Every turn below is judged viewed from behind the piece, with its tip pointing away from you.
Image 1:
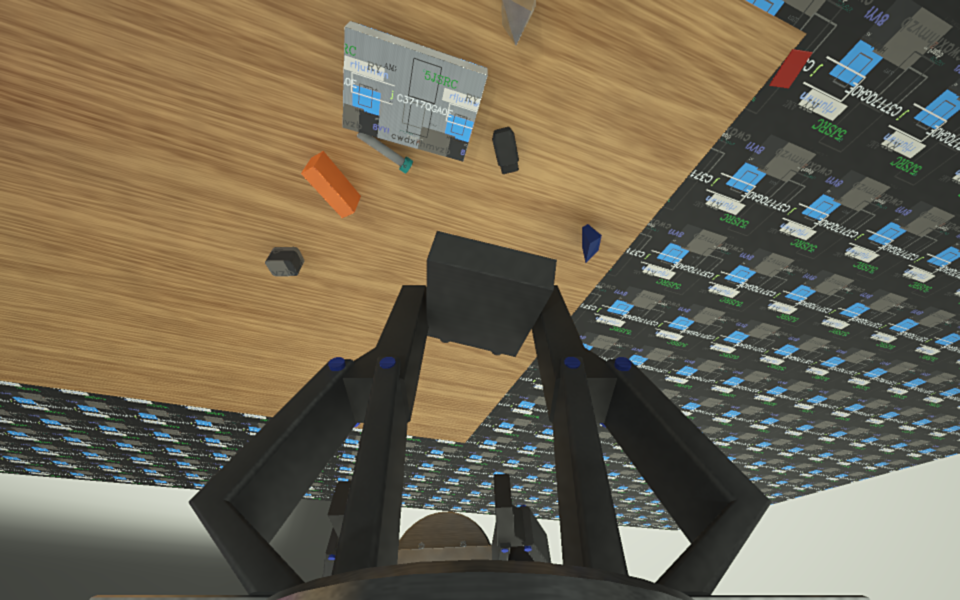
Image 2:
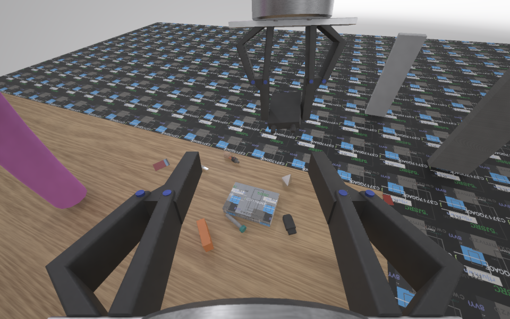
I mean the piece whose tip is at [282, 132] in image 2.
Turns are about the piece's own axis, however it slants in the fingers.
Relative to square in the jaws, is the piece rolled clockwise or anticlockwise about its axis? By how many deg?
Clockwise, 11 deg
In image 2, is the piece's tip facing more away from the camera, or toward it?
Toward
